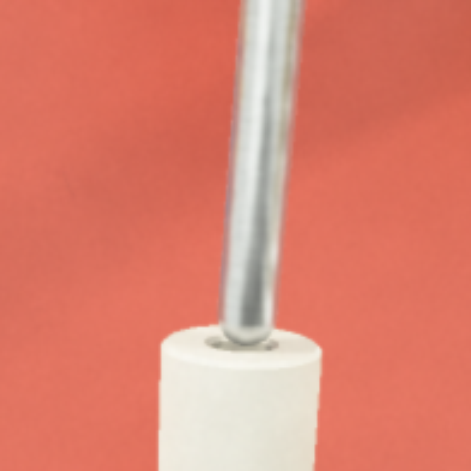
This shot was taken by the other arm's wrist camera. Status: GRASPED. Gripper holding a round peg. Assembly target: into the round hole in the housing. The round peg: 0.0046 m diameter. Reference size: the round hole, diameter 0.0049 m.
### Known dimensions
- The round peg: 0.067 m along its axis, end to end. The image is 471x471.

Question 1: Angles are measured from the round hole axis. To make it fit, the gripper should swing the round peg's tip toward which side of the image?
Right
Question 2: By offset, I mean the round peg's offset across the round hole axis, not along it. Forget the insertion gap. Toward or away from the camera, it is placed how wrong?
Too much toward the camera
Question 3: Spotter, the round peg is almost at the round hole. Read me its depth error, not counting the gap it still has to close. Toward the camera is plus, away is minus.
+1.2 mm
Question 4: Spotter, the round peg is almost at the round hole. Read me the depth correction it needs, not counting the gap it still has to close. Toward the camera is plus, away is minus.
-1.2 mm
